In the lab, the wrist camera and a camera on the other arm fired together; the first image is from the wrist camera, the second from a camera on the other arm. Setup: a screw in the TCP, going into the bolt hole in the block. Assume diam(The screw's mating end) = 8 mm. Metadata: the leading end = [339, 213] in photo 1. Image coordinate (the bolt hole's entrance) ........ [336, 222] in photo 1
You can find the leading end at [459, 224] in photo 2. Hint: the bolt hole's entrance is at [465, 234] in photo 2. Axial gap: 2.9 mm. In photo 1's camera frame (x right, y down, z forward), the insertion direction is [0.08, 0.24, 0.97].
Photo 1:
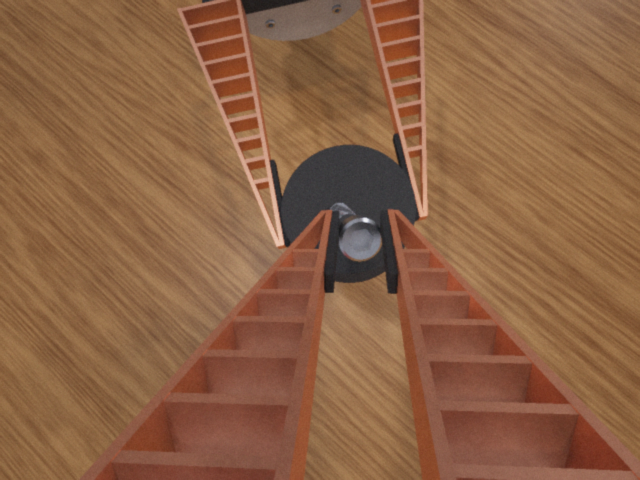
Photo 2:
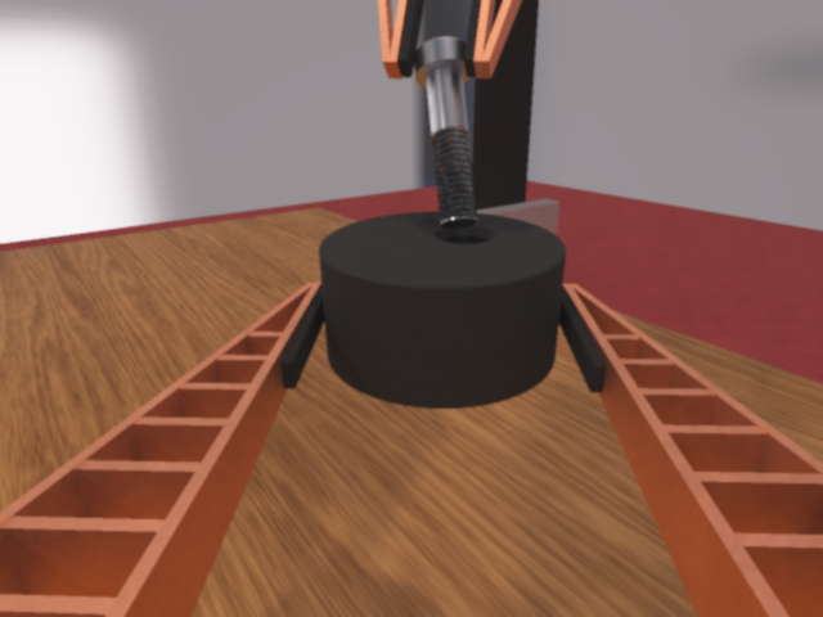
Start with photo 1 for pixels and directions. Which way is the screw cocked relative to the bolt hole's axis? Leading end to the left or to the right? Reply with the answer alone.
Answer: Left
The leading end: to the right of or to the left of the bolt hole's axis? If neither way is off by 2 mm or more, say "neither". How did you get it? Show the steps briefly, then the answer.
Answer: Leading end at [339, 213], bolt hole at [336, 222]
Gap along the axis ≈ 2.9 mm
Pushed straight in, it lands at [339, 215]
Its miss has a component of 3.7 px to the right
Scale that way ≈ 2.76 px/mm
Offset = 3.7 / 2.76 = 1.3 mm
=> neither
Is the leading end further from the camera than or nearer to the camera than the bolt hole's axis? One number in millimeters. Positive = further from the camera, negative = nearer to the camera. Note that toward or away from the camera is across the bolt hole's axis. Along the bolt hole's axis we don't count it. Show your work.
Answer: Photo 1: leading end at [339, 213], bolt hole at [336, 222]
Photo 2: leading end at [459, 224], bolt hole at [465, 234]
Let g be the gap along the axis, d the offset away from photo 1's camera, and s the offset to the right in photo 1
s ≈ 1.3 mm
In photo 1 it looks 2.9 mm out along the axis: 0.28 g + 0.96 d - 0.01 s = 2.9
In photo 2 it looks 2.1 mm out along the axis: 0.96 g - 0.29 d = 2.1
Solving: g = 2.9 mm, d = 2.2 mm
=> 2.2
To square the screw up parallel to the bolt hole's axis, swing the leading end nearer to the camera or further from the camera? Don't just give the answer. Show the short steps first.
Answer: Leading end at [339, 213]
30 mm back along its center line: [355, 233]
If it were straight, that would be at [335, 183]
The difference has a component of 48.8 px nearer to the camera
At about 3.27 px/mm, that's 48.8 / 3.27 = 14.9 mm
Its rear end leans asin(14.9 / 30) = 30° that way, so its leading end points further from the camera
=> Nearer
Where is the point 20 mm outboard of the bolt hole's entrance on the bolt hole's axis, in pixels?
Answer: [333, 204]
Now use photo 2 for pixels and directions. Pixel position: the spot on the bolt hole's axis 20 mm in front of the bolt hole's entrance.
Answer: [468, 136]
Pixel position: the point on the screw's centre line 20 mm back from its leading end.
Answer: [449, 131]
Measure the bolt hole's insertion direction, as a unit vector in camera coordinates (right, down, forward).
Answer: [0.01, 0.91, 0.41]
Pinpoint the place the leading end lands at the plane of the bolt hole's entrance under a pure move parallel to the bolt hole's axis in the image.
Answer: [458, 237]
